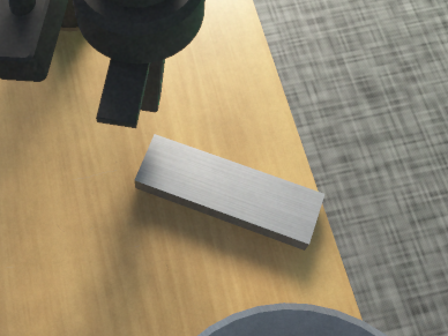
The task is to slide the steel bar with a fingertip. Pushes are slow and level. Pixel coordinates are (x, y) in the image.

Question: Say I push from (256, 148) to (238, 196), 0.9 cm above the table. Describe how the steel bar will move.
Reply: It slides, and turns clockwise by about 15° (seen from above).
